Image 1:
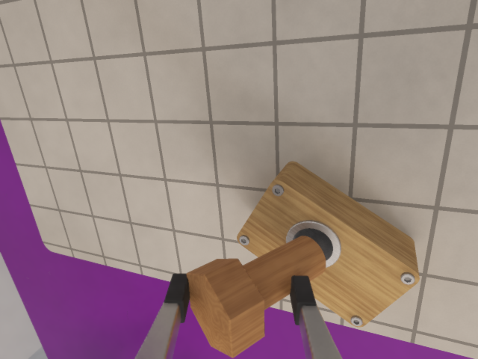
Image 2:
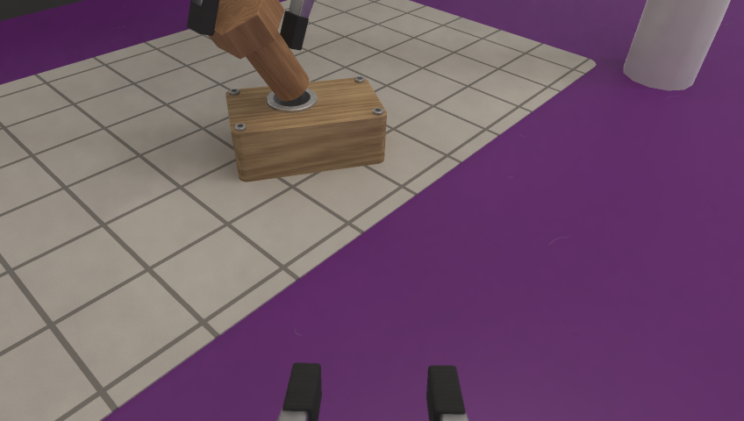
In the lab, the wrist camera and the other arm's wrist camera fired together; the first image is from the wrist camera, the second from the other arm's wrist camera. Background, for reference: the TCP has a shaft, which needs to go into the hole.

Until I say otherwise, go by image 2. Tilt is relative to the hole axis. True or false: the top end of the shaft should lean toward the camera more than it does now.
False

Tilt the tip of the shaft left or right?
Left

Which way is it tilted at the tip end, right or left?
right
